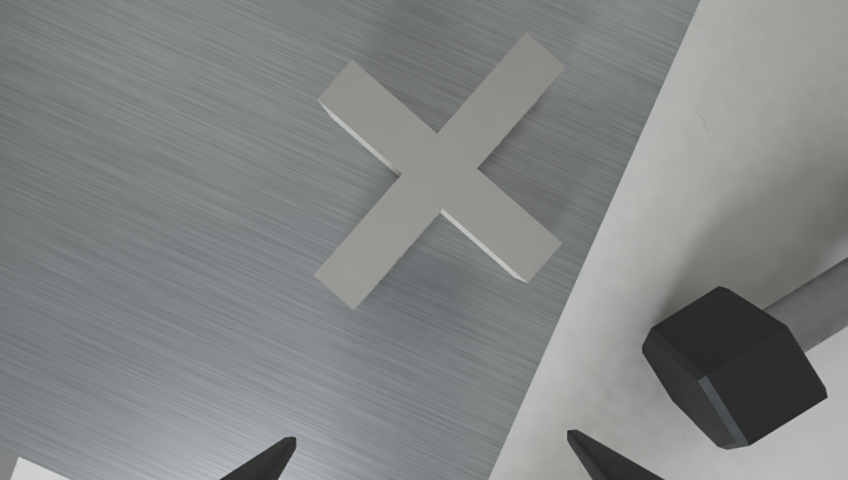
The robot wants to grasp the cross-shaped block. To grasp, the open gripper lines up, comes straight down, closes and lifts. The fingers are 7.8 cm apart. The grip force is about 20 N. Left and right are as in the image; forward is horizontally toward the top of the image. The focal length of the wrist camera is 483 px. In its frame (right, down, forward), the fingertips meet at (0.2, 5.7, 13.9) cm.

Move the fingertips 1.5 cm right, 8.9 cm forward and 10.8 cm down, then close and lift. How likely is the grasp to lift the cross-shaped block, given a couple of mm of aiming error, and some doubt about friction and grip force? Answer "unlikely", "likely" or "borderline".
likely

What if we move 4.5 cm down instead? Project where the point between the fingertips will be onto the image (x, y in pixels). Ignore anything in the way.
(430, 390)
